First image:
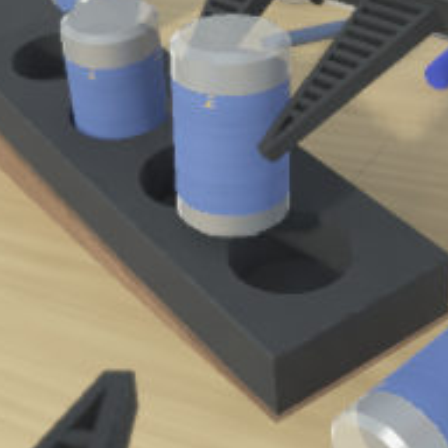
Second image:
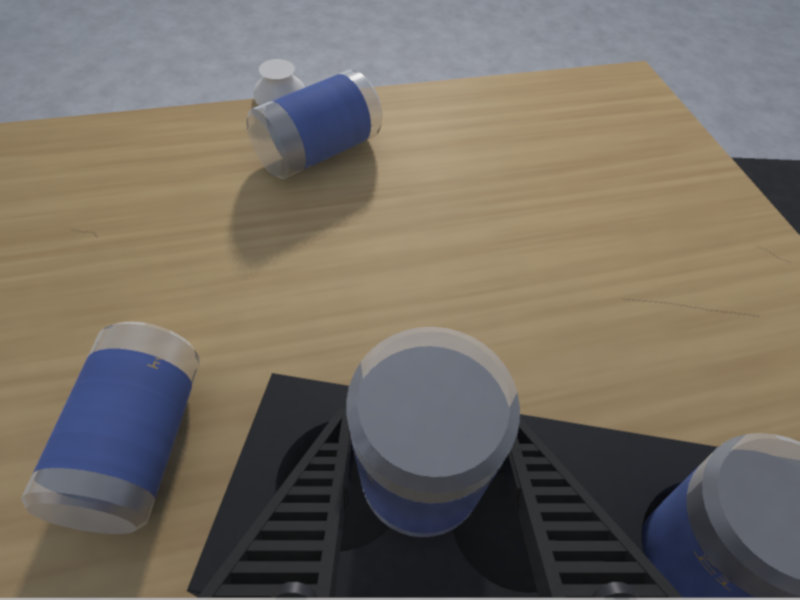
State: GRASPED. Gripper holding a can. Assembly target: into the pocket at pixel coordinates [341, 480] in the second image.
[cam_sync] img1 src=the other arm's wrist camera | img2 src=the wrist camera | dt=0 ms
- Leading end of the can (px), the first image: (233, 211)
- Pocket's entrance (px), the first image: (290, 250)
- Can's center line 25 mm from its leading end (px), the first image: (231, 128)
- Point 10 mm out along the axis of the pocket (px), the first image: (289, 220)
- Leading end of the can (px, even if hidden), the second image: (421, 473)
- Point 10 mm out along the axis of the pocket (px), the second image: (336, 465)
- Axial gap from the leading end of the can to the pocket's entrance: 3.1 mm
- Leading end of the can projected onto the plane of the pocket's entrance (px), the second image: (421, 478)
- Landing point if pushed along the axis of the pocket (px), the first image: (234, 220)
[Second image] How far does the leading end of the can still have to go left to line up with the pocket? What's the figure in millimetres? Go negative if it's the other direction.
19.6
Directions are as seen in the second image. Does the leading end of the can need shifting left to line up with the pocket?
Yes
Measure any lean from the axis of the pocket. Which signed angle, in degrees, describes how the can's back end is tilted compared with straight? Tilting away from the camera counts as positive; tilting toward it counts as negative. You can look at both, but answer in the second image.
-7°
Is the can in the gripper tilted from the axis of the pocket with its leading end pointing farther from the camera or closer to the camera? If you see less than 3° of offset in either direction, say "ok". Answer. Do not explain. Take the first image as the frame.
Closer
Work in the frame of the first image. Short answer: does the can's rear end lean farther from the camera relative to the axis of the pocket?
Yes
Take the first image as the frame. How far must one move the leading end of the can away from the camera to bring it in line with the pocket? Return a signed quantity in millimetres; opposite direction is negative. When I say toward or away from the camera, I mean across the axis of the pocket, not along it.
-13.9
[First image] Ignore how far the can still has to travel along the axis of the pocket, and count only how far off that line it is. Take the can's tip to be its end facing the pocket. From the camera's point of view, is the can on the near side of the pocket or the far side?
The far side.
